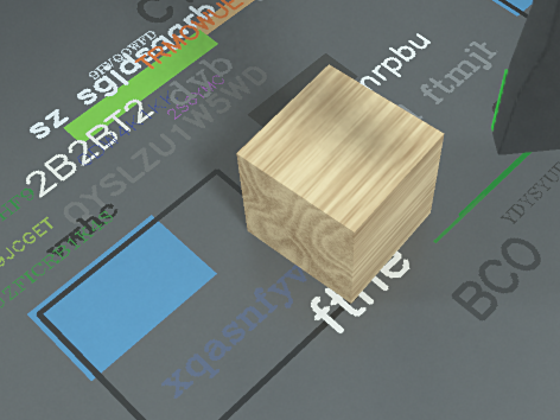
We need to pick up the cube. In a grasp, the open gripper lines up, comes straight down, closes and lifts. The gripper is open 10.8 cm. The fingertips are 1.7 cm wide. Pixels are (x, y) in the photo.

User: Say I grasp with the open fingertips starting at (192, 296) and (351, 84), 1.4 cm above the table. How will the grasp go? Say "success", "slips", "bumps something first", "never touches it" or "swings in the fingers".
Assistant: success
